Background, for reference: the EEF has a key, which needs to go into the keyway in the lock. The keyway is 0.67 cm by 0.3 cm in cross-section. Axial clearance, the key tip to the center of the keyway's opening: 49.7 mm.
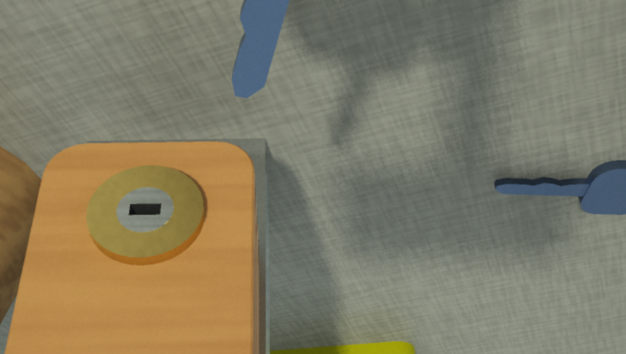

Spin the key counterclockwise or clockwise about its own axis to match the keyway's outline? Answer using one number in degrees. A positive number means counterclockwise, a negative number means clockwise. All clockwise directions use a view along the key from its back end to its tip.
3

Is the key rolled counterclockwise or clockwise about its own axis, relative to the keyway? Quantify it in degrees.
3° clockwise

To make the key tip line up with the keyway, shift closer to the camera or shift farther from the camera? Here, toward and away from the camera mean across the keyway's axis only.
farther

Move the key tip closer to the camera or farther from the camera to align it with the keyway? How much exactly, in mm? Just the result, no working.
19.5 mm farther

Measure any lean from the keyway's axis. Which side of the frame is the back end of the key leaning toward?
Right

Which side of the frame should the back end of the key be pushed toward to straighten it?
Left

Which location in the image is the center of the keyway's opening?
(145, 209)

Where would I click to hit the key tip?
(241, 92)

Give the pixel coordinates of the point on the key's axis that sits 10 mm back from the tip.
(254, 41)

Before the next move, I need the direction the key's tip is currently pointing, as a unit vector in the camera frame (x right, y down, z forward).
[-0.25, 0.64, 0.73]

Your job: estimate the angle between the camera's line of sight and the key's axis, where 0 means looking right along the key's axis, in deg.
49

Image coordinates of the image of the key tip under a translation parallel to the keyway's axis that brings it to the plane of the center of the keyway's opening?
(253, 268)

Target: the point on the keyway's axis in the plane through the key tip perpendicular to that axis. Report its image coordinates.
(102, 26)
